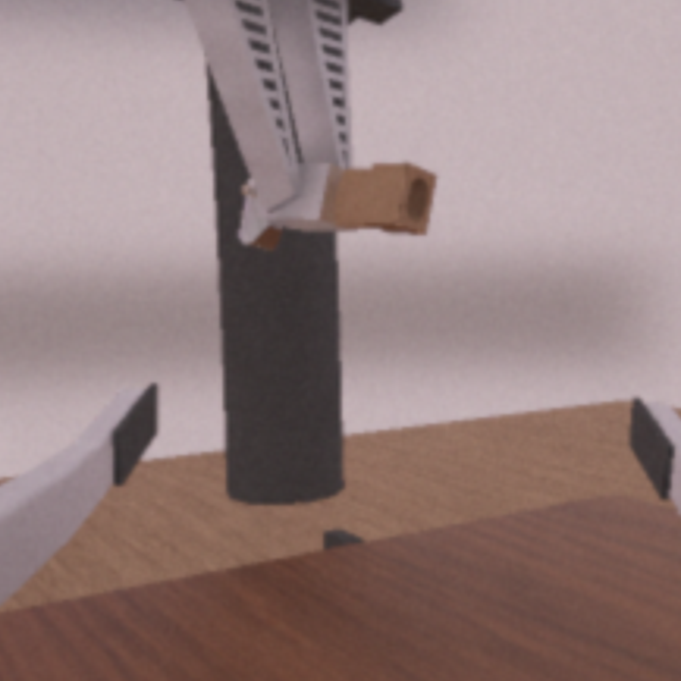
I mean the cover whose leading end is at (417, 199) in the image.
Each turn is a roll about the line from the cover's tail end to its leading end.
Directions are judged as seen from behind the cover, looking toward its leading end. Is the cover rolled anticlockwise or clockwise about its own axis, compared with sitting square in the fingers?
anticlockwise

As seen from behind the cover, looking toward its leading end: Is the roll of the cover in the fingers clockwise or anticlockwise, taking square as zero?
anticlockwise

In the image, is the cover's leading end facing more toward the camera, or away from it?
toward
